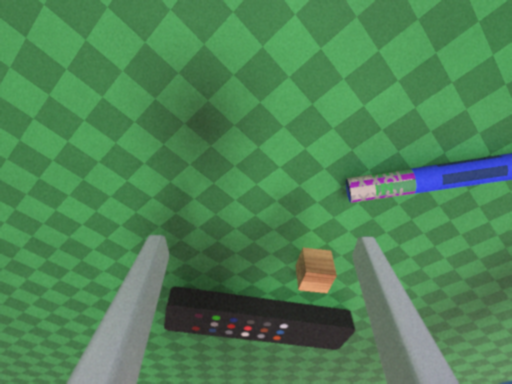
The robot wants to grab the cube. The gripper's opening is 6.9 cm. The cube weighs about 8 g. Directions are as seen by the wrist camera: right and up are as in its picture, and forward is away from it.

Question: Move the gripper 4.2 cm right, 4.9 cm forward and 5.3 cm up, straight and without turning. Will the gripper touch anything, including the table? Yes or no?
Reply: No

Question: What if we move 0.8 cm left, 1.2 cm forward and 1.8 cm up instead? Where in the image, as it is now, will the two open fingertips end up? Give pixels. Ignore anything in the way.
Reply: [155, 195] and [325, 197]

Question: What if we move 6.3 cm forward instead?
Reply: [198, 226] and [319, 227]

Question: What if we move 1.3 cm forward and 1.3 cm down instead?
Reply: [176, 271] and [344, 272]

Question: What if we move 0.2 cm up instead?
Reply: [167, 239] and [355, 241]
